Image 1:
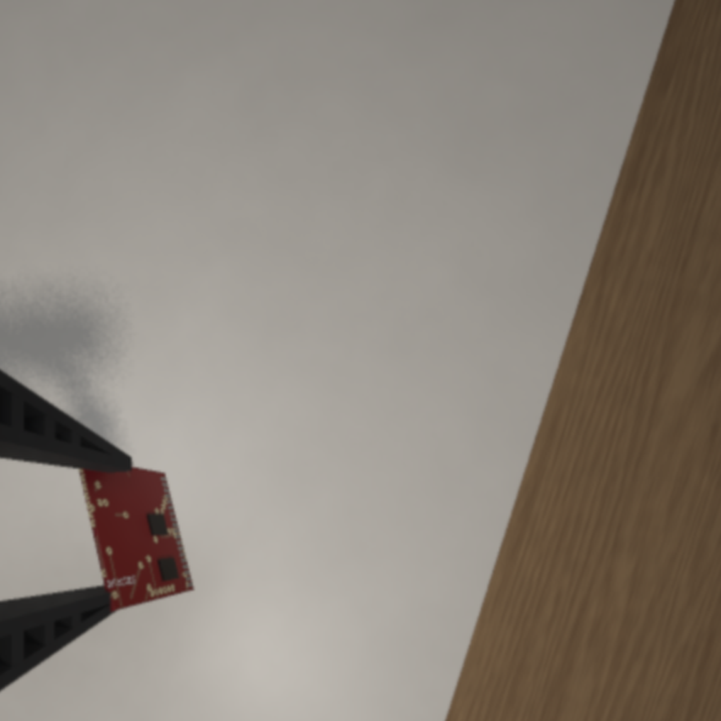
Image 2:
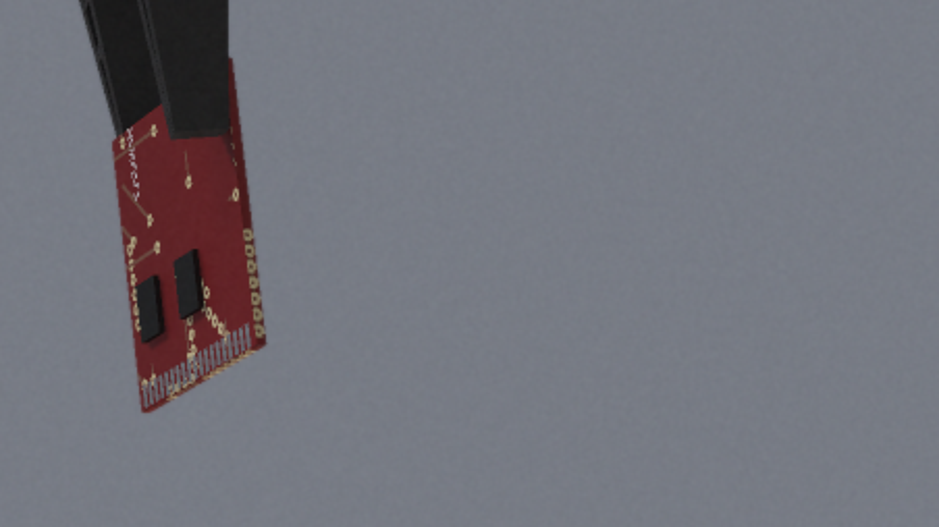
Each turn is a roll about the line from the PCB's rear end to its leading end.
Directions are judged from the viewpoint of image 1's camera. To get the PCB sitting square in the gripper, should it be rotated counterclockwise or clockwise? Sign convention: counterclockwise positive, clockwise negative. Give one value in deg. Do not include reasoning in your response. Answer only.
-16

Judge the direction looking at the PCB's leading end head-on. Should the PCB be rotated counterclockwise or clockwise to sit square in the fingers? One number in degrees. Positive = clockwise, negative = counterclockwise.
-16
